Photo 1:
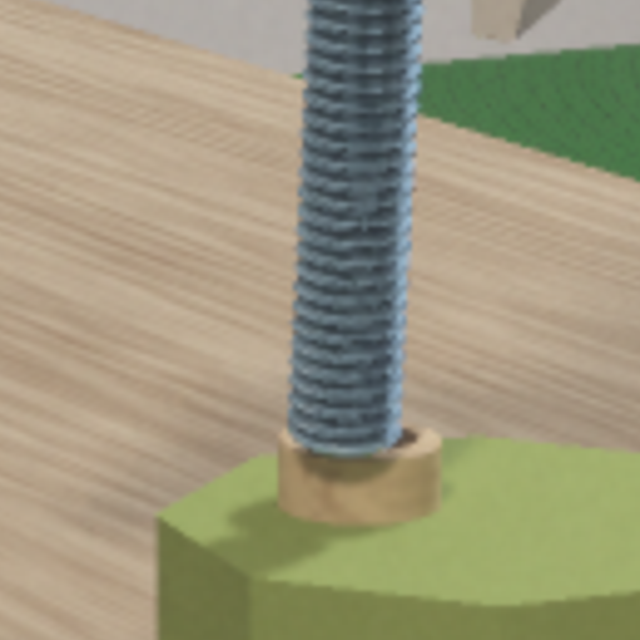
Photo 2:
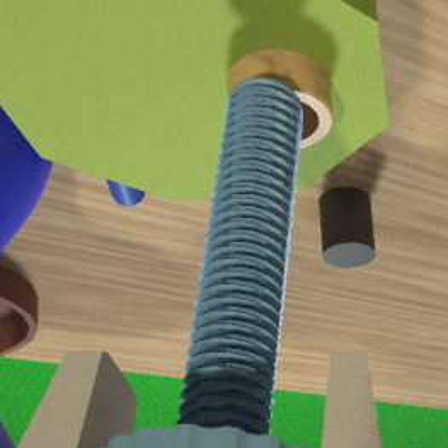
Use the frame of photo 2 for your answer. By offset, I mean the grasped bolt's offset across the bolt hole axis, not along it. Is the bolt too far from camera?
No

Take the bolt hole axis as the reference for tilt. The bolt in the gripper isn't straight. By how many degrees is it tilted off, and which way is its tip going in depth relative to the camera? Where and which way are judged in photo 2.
9°, tip away from the camera

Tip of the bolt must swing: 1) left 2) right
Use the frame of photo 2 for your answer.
1

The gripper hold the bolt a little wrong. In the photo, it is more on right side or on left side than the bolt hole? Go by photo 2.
Left side

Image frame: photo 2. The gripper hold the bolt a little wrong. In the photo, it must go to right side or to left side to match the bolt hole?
Right side

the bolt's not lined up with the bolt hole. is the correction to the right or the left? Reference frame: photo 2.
to the right
